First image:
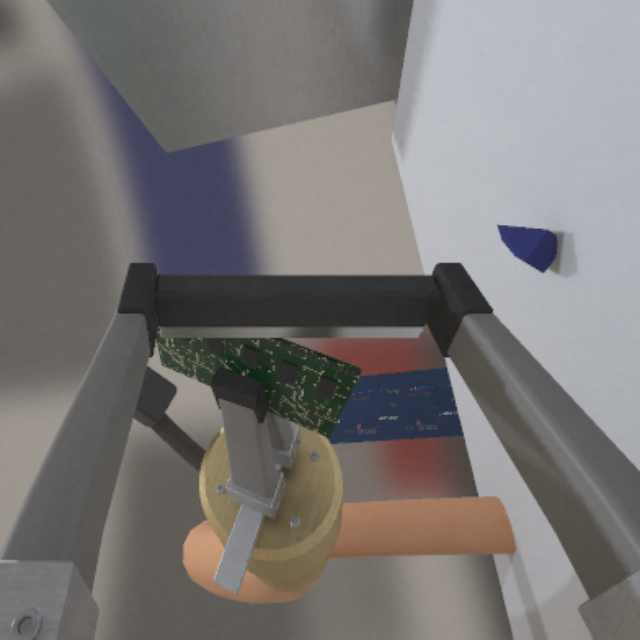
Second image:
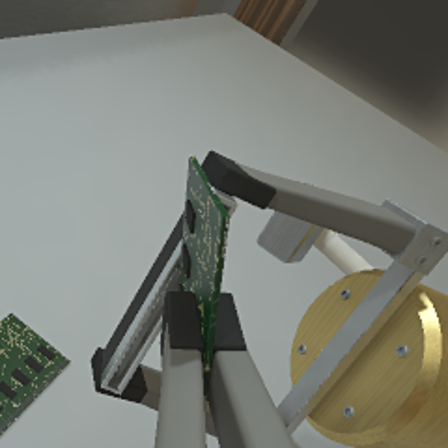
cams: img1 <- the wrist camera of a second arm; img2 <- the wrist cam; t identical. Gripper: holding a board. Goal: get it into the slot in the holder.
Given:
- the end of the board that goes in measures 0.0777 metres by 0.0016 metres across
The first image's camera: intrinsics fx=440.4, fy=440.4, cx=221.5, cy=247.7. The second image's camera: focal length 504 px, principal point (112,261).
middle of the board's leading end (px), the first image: (246,326)
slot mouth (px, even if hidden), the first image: (288,327)
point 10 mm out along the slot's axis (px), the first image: (285,343)
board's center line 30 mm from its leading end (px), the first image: (243,369)
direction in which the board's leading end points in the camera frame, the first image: [0.00, -0.69, -0.73]
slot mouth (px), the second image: (163,304)
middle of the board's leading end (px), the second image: (181,270)
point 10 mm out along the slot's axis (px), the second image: (165,319)
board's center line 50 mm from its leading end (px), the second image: (203,358)
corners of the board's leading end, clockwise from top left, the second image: (188,161), (193,161), (175,362), (171,362)
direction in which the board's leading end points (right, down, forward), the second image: [0.02, -0.42, 0.91]
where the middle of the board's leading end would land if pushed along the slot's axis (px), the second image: (181,270)
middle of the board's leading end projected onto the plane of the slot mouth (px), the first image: (246,326)

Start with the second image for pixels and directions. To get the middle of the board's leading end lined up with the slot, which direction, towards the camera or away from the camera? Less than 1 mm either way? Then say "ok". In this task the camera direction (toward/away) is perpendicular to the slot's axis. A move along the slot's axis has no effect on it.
away

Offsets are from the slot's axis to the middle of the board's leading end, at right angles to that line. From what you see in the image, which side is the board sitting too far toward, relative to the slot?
The right

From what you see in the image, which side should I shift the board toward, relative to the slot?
The left

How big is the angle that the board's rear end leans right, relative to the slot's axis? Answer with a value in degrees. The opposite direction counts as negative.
0

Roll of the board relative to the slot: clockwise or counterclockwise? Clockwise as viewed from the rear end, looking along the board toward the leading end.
counterclockwise

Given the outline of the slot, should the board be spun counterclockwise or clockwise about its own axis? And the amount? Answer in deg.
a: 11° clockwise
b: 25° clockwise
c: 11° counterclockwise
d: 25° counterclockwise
b
